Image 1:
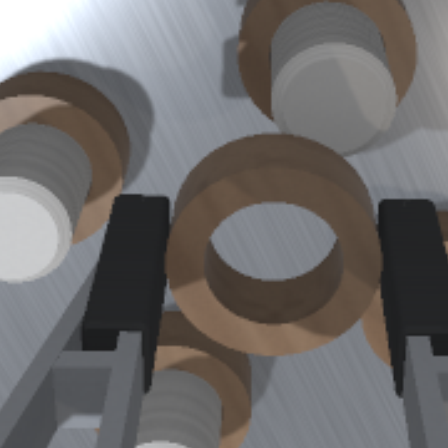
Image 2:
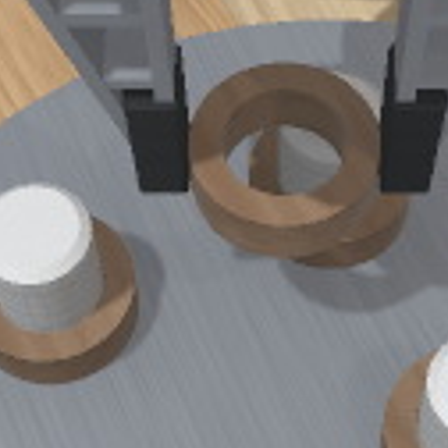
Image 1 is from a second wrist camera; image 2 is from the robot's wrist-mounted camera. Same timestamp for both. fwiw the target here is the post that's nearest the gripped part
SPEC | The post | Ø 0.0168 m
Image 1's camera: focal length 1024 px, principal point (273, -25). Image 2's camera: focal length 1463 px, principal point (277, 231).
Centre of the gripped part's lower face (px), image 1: (273, 223)
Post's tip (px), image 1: (334, 106)
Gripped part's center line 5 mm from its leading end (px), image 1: (273, 244)
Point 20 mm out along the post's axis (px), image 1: (344, 181)
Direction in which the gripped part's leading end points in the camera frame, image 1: [0.00, -0.30, 0.95]
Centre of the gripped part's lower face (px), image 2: (284, 176)
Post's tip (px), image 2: (335, 110)
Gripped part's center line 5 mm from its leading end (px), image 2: (284, 158)
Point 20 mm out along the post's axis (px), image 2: (340, 31)
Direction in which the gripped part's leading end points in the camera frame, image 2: [0.00, 0.48, 0.88]
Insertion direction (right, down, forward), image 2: [0.00, 0.48, 0.88]
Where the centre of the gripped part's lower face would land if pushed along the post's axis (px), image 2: (283, 194)
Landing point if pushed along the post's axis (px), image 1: (273, 204)

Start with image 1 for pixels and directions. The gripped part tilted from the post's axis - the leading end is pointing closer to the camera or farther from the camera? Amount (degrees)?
0 degrees

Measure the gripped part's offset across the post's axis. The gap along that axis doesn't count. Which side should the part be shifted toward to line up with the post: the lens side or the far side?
the lens side

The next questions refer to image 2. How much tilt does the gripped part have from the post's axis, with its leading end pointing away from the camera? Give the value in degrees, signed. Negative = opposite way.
0

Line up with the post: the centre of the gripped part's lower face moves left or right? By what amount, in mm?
Right, 7 mm

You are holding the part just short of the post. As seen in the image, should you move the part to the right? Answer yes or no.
Yes
